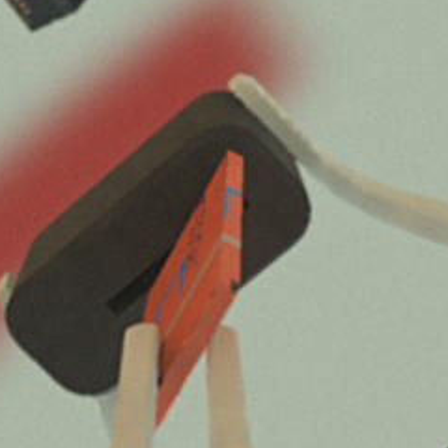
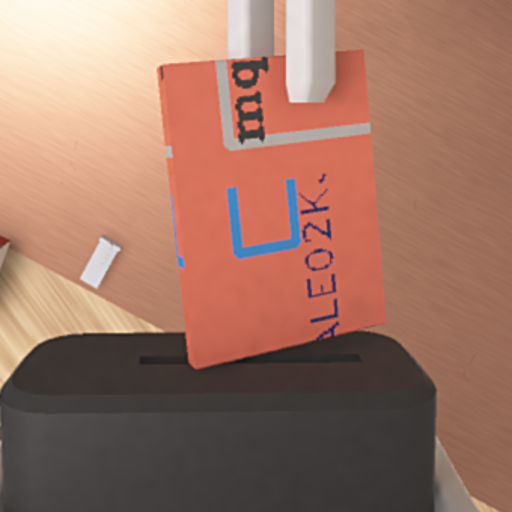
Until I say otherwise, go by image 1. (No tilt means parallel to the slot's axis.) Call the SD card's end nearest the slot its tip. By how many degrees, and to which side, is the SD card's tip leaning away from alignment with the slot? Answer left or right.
4 degrees, right
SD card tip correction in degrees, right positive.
-4
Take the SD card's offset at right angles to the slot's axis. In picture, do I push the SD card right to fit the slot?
No
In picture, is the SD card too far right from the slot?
Yes
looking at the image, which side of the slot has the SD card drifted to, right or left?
right
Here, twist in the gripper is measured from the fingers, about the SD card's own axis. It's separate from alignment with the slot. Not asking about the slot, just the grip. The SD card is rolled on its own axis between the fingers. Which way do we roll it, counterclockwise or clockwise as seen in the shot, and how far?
Counterclockwise, 26°
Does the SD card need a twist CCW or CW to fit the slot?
It needs a 22° twist CW.
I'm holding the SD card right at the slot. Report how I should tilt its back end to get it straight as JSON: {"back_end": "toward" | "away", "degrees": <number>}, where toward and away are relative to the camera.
{"back_end": "toward", "degrees": 3}
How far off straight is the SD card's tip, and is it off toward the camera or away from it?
3°, toward the camera
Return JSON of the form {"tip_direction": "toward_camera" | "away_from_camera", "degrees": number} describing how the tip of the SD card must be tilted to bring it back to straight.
{"tip_direction": "away_from_camera", "degrees": 3}
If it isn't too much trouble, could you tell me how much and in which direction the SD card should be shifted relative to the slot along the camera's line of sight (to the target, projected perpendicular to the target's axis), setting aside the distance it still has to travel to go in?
5 mm away from the camera
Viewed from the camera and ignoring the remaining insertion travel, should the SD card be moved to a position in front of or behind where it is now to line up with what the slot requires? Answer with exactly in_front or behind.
behind
